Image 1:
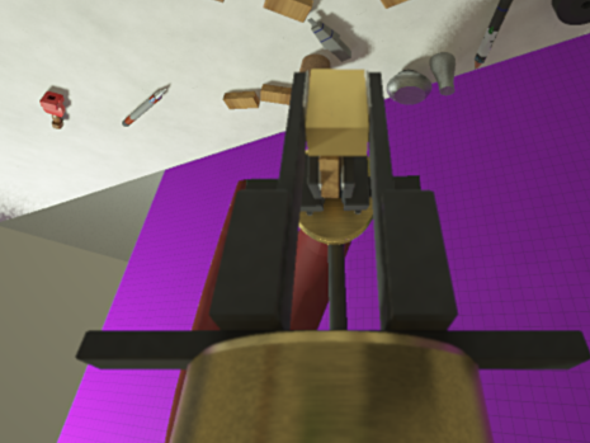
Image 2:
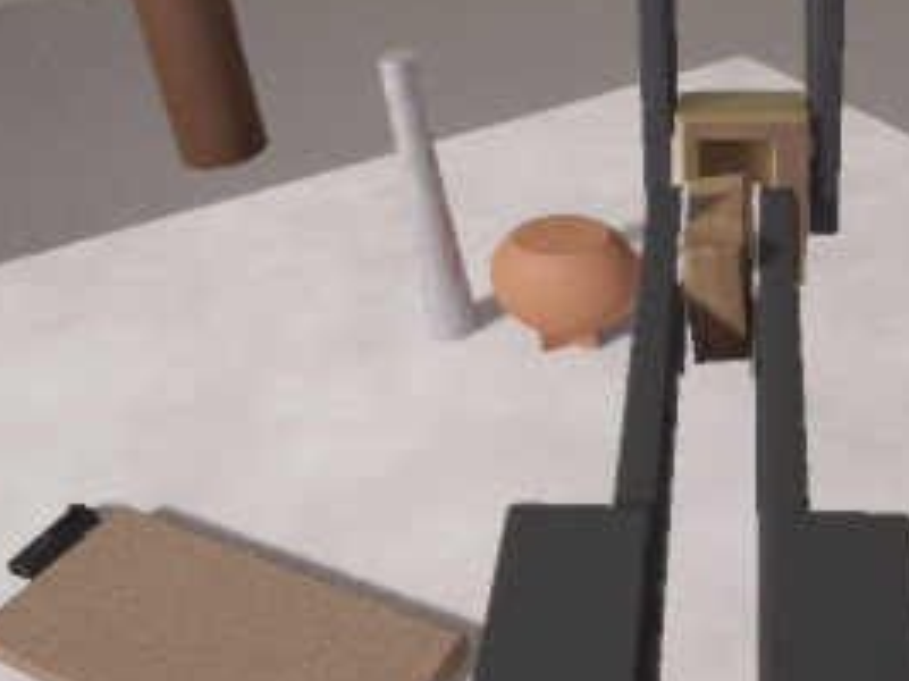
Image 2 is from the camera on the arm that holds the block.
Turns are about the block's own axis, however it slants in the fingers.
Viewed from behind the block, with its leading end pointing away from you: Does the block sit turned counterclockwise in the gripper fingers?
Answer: yes

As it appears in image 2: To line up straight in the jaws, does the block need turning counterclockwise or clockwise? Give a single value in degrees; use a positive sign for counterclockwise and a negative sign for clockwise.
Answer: -7

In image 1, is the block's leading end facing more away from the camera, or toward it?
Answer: toward

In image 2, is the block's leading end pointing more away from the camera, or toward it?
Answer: away

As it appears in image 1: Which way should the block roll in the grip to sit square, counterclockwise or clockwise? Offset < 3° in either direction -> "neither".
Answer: counterclockwise
